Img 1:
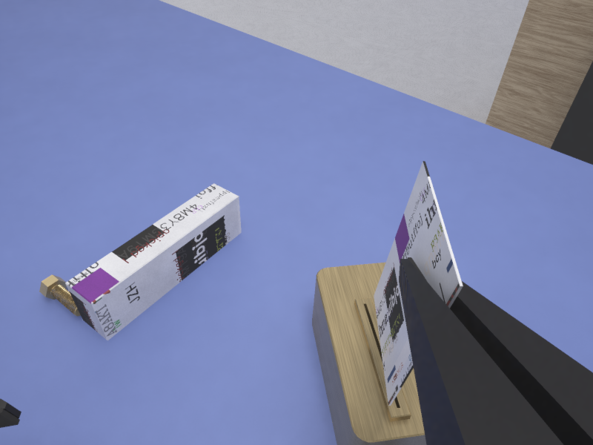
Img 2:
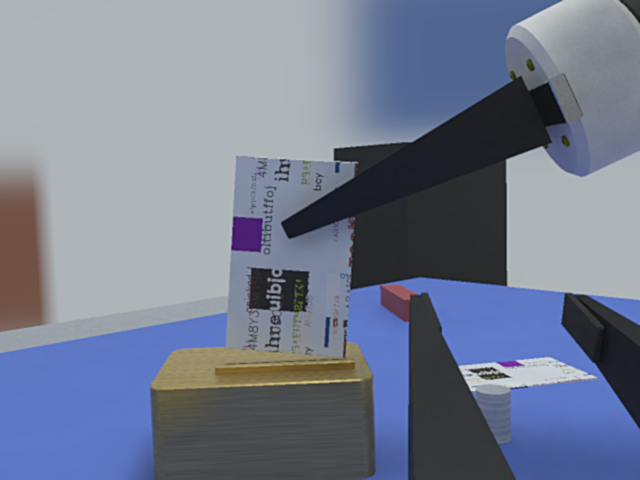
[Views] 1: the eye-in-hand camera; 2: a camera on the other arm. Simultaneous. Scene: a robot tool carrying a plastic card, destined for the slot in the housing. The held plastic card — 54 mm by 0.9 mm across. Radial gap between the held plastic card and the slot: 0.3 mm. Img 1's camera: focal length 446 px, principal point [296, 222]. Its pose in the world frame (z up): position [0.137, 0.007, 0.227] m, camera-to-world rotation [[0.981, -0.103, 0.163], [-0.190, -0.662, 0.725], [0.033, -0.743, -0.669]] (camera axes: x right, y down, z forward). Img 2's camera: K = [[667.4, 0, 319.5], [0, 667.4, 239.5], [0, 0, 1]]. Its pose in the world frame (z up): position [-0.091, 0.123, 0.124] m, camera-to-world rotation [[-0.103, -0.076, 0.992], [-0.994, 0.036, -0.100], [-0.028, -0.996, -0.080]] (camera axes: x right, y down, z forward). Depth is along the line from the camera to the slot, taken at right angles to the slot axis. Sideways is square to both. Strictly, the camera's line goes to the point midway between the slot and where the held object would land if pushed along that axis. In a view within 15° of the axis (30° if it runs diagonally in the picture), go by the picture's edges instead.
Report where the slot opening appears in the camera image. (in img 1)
[380, 350]

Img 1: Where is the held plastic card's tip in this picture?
[381, 345]

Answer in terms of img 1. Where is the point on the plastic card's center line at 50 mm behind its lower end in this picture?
[410, 281]

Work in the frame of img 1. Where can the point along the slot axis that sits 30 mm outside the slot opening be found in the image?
[391, 311]

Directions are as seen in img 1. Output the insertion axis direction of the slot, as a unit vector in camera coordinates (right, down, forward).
[-0.03, 0.74, 0.67]

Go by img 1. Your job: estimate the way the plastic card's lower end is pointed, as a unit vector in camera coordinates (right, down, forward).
[-0.08, 0.68, 0.73]

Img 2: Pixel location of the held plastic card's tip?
[285, 352]

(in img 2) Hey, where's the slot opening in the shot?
[285, 361]

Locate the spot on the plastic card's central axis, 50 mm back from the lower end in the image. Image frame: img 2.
[291, 240]

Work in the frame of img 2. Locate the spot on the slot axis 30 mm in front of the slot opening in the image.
[283, 295]

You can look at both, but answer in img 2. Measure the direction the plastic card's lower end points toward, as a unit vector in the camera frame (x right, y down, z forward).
[-0.06, 1.00, 0.04]

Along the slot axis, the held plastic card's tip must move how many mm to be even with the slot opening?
4.2 mm

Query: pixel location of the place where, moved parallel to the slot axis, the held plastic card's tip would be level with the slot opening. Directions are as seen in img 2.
[285, 361]

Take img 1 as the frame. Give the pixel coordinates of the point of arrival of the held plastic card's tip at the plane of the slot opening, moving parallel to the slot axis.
[379, 350]

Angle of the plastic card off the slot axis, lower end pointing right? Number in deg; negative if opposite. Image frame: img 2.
-5

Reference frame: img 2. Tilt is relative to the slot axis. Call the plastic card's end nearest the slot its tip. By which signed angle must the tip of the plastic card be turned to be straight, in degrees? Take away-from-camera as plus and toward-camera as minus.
+2°

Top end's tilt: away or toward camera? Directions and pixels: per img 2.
away

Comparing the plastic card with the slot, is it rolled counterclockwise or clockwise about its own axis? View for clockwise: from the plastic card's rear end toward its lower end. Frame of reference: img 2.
Clockwise
